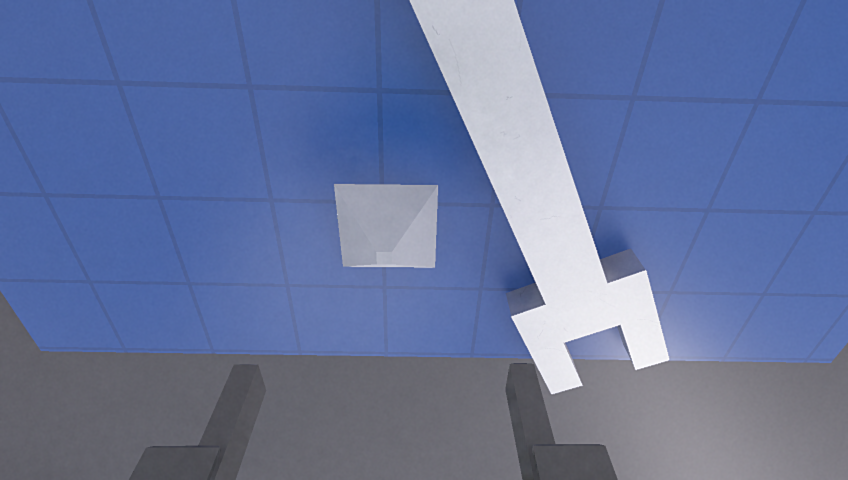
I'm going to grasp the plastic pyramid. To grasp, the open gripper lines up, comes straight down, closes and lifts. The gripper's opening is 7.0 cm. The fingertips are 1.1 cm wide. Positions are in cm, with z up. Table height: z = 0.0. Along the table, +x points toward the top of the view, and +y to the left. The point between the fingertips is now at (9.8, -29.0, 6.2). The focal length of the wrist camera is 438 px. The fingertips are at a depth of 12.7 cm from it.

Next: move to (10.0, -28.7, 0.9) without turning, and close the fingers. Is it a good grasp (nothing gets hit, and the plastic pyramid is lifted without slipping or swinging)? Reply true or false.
false

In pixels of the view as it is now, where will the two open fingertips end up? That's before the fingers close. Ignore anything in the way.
(296, 257) and (477, 257)
